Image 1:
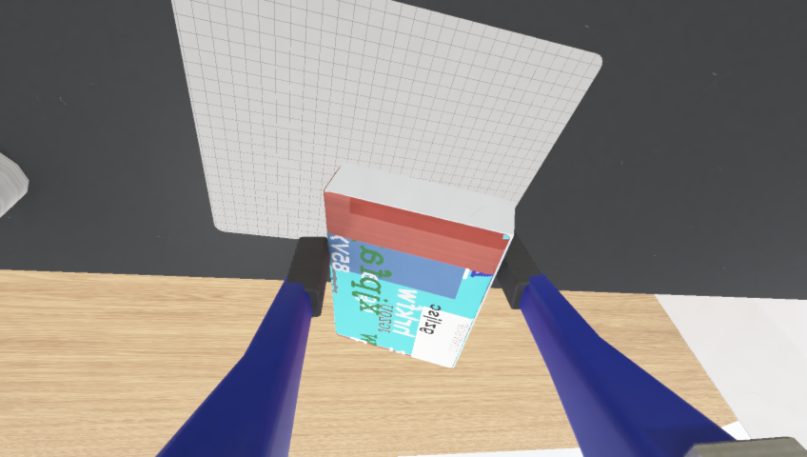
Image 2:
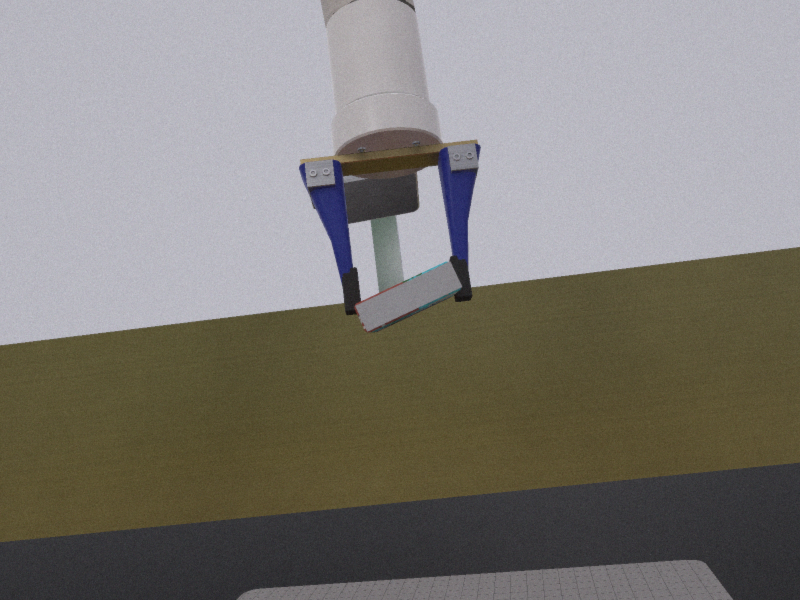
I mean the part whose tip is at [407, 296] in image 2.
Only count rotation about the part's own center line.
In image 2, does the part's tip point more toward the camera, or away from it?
toward
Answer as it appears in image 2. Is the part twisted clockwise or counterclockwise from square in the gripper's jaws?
counterclockwise
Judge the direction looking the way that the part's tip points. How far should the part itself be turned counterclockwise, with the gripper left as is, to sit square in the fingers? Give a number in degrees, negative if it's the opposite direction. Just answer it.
18
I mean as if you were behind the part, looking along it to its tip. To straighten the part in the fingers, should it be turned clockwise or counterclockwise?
counterclockwise
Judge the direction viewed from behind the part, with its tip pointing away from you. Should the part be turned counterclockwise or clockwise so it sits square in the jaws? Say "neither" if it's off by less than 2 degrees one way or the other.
counterclockwise
